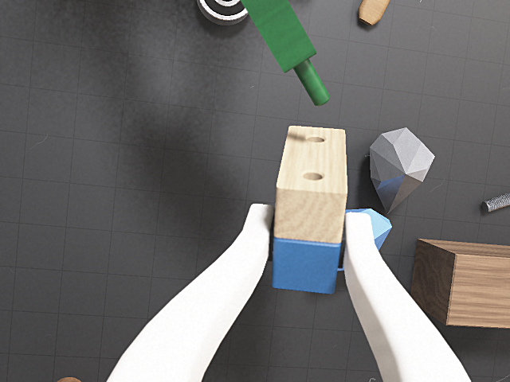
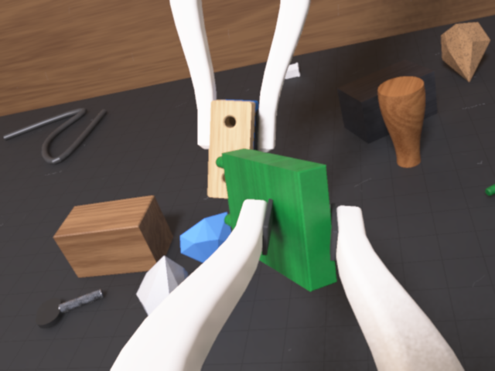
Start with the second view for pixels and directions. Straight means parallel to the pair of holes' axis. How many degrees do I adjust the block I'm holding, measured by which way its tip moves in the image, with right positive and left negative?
33°
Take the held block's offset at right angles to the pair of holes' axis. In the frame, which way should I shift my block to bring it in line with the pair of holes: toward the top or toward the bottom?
top
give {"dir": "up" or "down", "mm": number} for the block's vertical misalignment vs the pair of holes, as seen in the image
{"dir": "down", "mm": 14.7}
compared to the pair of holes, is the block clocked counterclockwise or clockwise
counterclockwise
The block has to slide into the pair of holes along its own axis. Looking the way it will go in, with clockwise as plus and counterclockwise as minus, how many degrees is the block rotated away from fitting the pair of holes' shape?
-11°
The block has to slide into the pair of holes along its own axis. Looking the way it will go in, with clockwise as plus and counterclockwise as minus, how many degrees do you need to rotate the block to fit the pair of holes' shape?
+11°
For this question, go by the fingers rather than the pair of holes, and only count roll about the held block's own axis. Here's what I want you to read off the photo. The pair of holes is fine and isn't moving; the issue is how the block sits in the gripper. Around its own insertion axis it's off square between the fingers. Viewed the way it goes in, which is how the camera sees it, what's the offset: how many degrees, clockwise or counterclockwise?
11 degrees counterclockwise
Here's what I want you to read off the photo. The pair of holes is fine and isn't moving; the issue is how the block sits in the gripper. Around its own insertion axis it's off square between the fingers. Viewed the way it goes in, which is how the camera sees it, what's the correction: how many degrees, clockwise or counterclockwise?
11 degrees clockwise
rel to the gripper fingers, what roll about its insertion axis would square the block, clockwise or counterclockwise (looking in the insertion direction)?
clockwise
